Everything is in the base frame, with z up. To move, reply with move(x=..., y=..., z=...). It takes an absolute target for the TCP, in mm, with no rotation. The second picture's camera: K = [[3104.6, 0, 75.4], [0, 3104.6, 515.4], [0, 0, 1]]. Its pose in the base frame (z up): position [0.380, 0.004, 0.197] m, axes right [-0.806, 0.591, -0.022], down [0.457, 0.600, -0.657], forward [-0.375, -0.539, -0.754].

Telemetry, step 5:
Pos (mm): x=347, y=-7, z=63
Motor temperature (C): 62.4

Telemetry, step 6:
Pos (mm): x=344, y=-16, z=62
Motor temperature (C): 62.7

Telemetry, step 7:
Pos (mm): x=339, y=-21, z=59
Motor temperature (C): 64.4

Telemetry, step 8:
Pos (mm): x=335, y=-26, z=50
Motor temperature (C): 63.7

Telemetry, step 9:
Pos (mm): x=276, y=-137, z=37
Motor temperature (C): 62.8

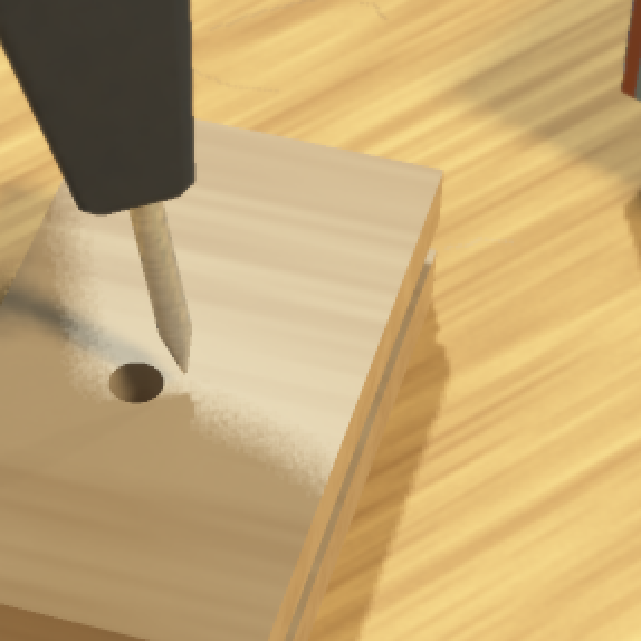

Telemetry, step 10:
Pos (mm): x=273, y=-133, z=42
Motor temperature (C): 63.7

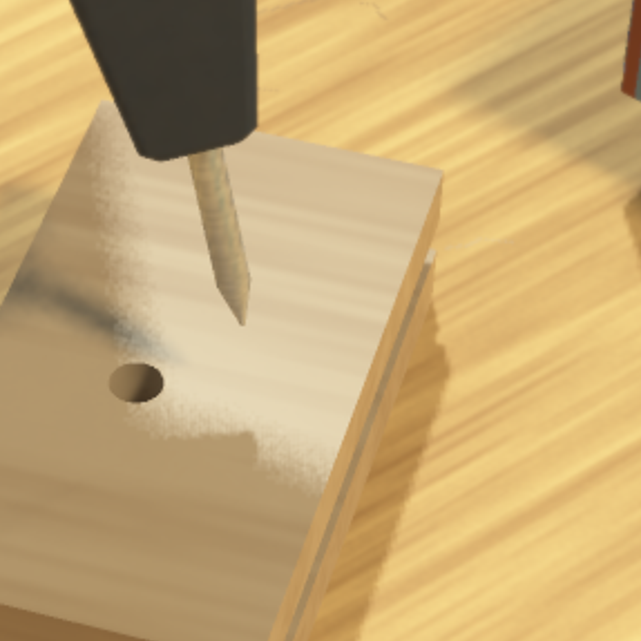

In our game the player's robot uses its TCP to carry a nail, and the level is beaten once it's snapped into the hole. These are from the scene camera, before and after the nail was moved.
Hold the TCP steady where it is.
move(x=273, y=-133, z=42)

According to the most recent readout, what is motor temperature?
63.7 C
